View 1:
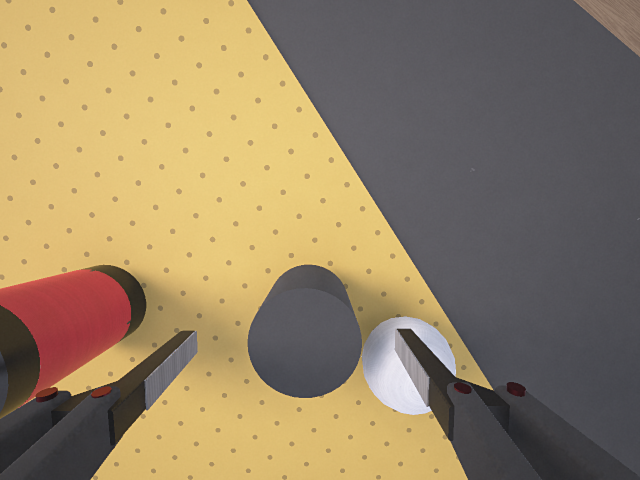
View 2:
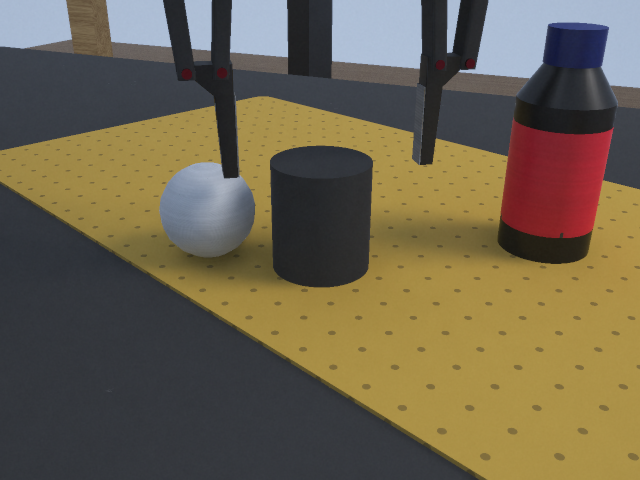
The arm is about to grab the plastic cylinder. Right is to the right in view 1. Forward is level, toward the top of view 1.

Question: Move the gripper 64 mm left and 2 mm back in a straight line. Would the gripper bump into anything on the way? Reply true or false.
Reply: true
